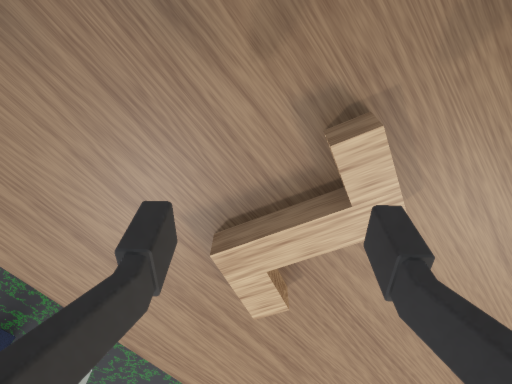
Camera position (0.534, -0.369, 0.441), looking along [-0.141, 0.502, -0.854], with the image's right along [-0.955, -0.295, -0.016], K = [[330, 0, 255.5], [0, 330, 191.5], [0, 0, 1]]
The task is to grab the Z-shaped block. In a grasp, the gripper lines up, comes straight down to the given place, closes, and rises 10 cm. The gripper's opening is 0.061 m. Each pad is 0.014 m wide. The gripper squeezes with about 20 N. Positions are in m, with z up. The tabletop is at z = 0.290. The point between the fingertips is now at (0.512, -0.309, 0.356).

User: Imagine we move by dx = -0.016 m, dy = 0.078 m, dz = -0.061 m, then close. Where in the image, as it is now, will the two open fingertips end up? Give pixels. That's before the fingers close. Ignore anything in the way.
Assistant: (201, 267) and (303, 269)

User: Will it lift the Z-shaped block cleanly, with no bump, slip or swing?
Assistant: Yes.

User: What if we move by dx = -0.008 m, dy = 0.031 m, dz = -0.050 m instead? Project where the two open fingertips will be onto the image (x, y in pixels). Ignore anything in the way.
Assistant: (203, 213) and (325, 216)

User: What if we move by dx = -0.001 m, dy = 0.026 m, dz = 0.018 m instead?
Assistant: (150, 321) and (346, 325)

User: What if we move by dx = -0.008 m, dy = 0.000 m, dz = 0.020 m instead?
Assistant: (189, 276) and (416, 280)

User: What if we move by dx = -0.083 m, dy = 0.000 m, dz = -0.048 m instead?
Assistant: (369, 205) and (497, 208)
